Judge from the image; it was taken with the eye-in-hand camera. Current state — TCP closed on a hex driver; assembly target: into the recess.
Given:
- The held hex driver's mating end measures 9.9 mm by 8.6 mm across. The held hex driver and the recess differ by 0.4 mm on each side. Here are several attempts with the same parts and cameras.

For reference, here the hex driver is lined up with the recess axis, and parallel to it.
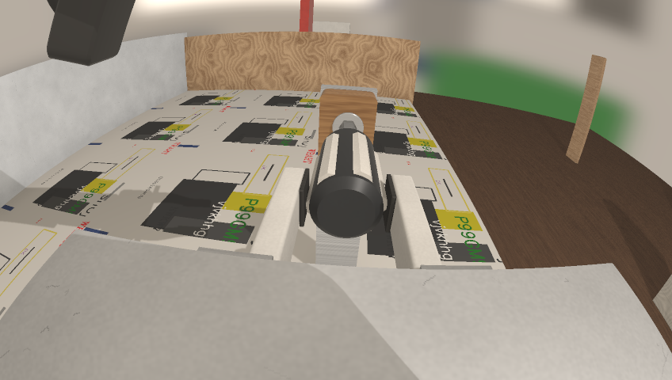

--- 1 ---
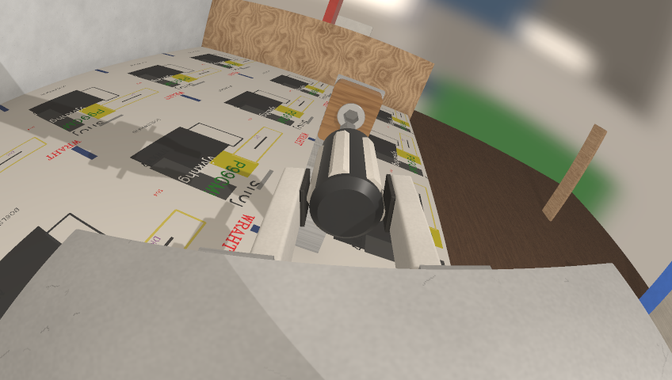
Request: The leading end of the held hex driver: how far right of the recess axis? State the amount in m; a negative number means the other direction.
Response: -0.0002
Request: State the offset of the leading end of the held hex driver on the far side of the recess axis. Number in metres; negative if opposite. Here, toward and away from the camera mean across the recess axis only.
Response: 0.0000
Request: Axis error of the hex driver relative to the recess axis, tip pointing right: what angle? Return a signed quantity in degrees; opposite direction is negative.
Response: -4
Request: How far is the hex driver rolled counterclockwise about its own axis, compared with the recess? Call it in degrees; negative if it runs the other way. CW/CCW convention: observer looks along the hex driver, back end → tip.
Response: -6
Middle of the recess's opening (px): (351, 117)

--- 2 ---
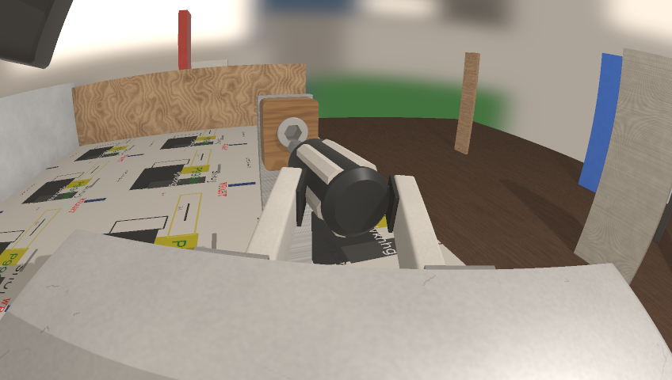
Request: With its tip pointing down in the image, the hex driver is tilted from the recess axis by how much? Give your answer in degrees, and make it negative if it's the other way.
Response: 2
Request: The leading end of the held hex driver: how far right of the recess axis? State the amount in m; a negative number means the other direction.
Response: -0.0004
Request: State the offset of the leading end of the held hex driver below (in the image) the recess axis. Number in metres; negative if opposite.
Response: 0.0075
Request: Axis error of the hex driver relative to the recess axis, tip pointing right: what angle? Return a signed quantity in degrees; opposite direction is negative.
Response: -1
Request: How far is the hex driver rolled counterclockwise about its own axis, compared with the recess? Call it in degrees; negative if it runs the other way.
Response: 1
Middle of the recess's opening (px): (293, 133)

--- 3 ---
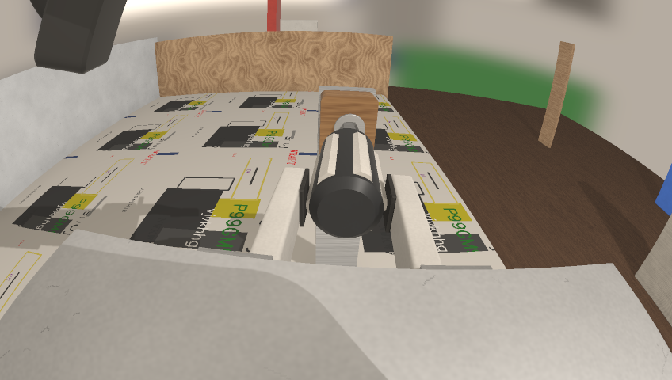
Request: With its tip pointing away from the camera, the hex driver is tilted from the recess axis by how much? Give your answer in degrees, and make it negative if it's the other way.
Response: 2
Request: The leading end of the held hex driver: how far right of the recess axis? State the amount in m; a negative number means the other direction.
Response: -0.0011
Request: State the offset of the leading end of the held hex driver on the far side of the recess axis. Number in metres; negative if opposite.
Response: -0.0009
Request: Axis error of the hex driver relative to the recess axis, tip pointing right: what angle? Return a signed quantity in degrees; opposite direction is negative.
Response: 6
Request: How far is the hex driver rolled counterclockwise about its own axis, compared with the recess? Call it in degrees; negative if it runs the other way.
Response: -1
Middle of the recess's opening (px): (349, 129)
